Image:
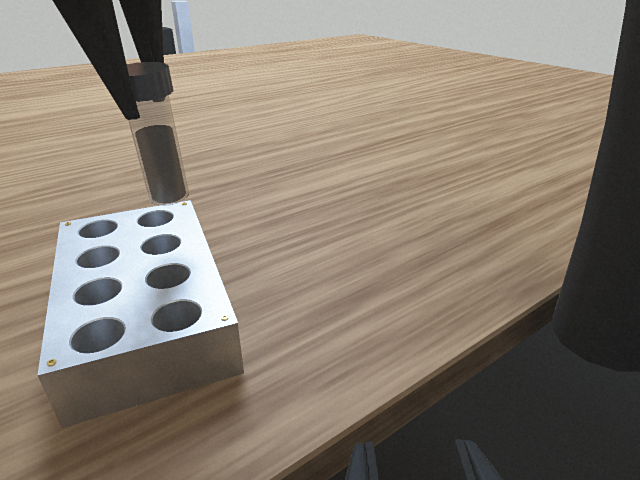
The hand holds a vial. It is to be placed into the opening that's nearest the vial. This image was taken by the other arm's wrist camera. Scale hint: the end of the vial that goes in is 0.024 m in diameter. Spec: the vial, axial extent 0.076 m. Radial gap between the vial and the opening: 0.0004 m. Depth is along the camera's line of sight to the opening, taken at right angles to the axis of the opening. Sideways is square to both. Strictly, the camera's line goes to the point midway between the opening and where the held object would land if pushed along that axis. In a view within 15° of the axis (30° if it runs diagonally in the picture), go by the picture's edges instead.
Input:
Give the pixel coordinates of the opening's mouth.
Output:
(161, 243)
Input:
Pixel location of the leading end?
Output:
(169, 197)
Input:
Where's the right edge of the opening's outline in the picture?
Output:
(180, 240)
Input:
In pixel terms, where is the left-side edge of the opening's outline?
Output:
(141, 247)
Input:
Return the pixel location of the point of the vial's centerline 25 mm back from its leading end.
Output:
(160, 159)
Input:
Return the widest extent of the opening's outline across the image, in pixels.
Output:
40
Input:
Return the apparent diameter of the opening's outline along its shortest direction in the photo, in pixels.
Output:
19
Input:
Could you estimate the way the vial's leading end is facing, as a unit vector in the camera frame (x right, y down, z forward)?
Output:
[0.03, 0.83, 0.56]
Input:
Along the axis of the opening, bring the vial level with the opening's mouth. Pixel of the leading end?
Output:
(178, 245)
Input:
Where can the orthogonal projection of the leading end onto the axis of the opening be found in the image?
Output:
(150, 195)
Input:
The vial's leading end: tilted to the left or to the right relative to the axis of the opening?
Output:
Right
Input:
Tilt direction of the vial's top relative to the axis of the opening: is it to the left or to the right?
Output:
Left
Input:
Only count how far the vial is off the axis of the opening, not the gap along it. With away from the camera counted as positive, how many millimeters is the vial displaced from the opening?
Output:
-6.0 mm
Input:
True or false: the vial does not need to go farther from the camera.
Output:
False
